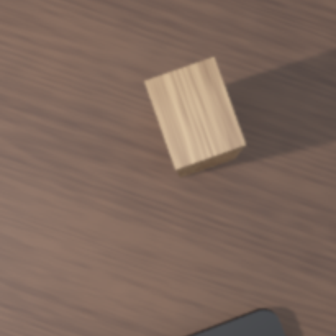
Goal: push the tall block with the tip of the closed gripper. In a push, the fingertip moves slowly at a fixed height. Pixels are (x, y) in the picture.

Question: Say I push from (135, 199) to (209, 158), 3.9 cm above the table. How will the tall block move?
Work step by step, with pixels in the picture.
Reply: In the picture, it goes mostly right.
The center of mass is at (195, 124).
The push's line passes below the center of mass.
Pushing right, below the center of mass, turns it counterclockwise.
Answer: It slides, and turns counterclockwise by about 30° (seen from above).
